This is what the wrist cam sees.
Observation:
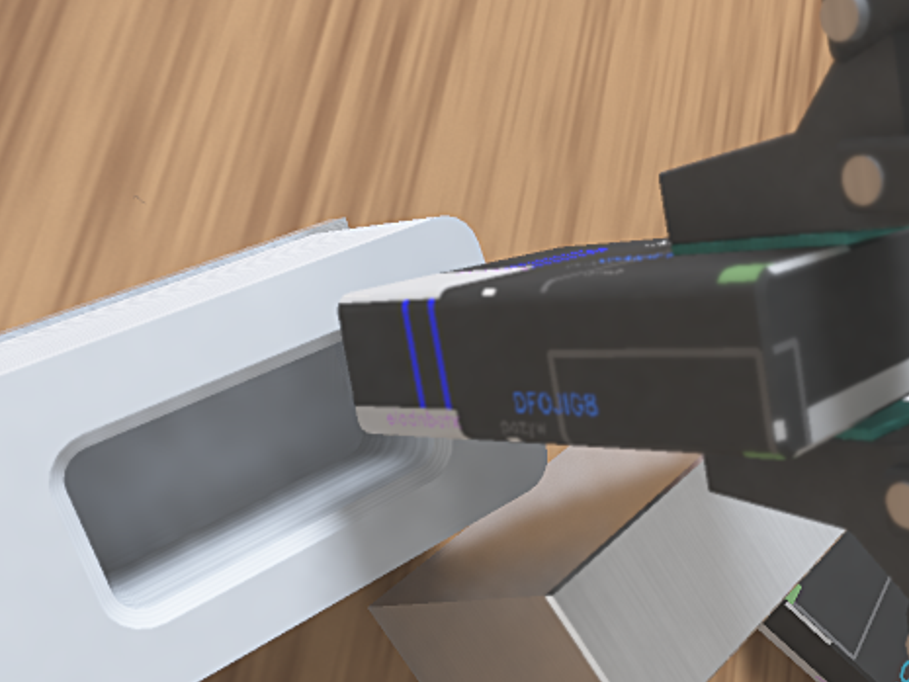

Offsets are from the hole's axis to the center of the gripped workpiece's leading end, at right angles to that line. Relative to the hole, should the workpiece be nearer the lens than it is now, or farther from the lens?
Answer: Nearer
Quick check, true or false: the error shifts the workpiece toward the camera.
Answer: False
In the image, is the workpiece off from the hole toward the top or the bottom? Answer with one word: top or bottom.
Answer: top
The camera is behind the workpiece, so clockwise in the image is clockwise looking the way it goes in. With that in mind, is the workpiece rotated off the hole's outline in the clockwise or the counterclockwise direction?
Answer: It's rotated off in the clockwise direction.
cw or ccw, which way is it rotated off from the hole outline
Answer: cw
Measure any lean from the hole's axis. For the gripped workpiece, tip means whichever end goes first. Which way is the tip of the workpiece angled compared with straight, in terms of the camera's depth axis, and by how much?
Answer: Toward the camera, 9°
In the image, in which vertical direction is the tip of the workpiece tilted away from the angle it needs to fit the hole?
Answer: Down
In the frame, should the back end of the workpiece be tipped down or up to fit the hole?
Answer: down
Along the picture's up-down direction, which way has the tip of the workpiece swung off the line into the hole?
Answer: Downward
